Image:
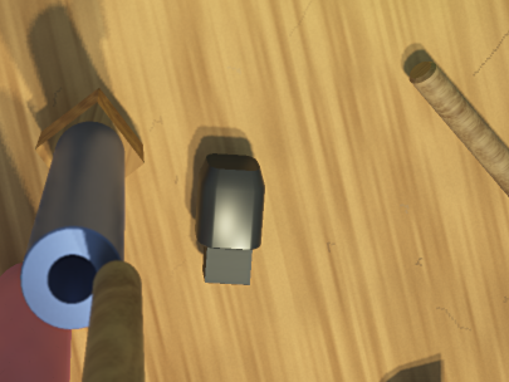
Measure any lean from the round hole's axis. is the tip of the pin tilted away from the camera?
yes
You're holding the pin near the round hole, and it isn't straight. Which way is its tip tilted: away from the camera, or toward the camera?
away
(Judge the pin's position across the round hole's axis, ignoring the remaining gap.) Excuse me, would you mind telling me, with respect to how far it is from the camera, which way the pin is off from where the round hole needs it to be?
Too near the camera
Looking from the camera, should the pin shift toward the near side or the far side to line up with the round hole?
Far side
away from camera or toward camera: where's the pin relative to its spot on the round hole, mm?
toward camera, 1.2 mm
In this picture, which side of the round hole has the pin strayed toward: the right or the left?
It has strayed toward the right.
